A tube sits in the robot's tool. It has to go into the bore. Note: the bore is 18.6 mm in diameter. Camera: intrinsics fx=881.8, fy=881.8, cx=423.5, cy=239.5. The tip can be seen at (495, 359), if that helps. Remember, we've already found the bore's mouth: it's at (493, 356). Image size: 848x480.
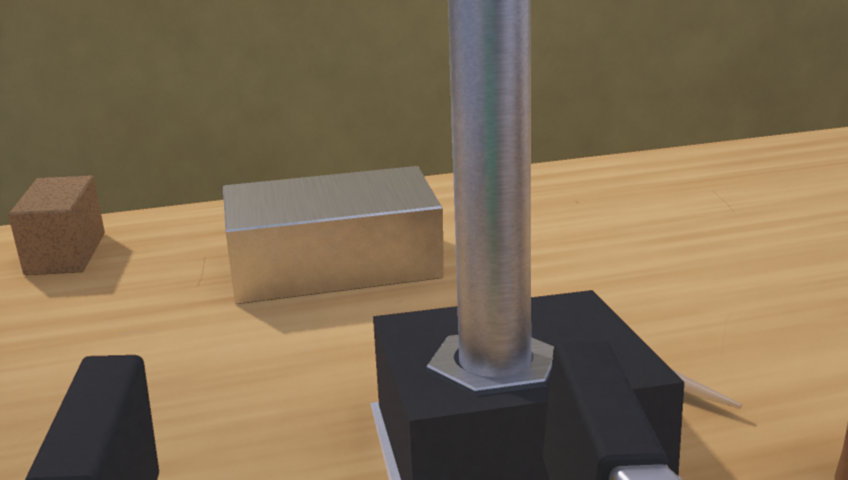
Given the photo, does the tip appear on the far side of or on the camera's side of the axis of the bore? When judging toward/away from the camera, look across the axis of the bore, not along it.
camera's side
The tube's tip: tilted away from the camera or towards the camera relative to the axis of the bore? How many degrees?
0 degrees
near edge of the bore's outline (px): (493, 375)
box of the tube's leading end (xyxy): [459, 343, 531, 376]
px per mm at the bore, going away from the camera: 2.0
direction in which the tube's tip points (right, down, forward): [0.04, 0.94, 0.33]
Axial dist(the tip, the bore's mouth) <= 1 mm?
yes
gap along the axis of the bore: 0 mm
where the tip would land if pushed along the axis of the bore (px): (495, 360)
